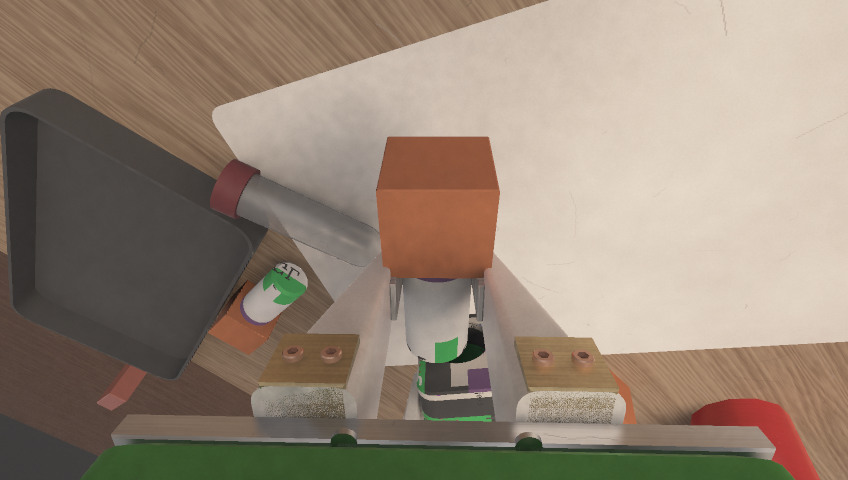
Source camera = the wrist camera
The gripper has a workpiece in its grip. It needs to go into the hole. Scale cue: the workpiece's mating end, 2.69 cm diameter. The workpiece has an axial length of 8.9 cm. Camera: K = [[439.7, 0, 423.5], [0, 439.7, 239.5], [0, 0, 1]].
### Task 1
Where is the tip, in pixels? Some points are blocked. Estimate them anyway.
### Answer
(436, 340)
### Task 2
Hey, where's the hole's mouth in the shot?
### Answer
(458, 340)
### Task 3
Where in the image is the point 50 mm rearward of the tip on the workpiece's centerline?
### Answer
(437, 253)
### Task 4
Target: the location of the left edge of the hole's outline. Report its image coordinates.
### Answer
(428, 345)
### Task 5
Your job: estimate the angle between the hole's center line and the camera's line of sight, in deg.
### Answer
48°
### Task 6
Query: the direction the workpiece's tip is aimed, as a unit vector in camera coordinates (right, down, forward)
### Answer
[0.01, 0.78, 0.62]
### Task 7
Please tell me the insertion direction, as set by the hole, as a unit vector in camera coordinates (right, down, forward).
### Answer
[0.15, 0.86, 0.48]
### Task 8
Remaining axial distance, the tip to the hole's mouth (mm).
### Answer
2.6 mm
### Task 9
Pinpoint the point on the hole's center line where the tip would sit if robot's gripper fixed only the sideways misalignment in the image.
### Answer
(458, 336)
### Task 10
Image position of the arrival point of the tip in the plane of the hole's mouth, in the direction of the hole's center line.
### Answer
(437, 344)
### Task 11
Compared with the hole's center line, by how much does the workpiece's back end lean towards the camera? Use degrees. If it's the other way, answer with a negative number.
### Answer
10
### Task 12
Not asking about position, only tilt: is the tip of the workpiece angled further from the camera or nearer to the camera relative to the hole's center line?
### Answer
further
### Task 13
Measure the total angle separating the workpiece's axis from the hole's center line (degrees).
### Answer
12°
